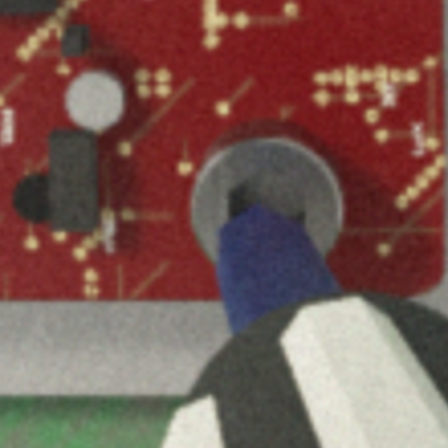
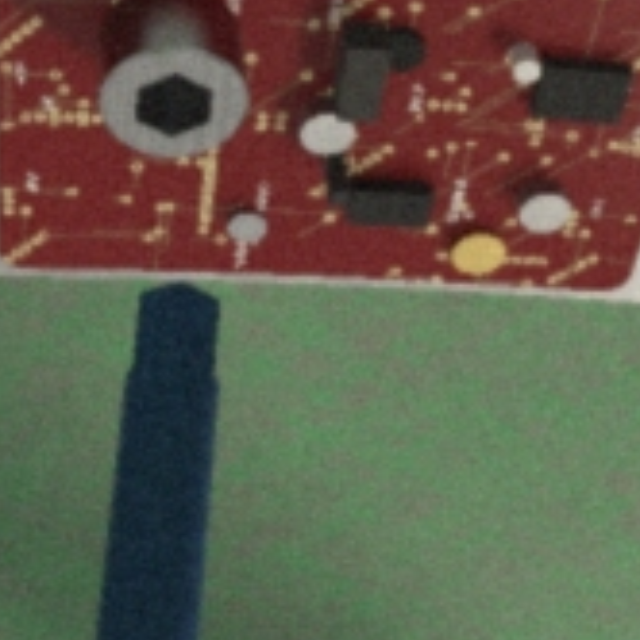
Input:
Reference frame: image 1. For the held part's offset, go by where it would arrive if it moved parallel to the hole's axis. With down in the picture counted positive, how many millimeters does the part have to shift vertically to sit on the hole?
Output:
3 mm
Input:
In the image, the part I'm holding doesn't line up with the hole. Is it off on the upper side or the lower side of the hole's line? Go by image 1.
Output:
upper
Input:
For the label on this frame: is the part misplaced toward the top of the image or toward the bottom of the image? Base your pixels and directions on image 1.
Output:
Top
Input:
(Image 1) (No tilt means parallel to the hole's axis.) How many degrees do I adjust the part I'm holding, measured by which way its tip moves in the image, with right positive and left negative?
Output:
6°
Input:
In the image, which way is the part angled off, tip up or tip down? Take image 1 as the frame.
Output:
Tip down
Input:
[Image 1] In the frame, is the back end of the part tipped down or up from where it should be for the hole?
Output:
up
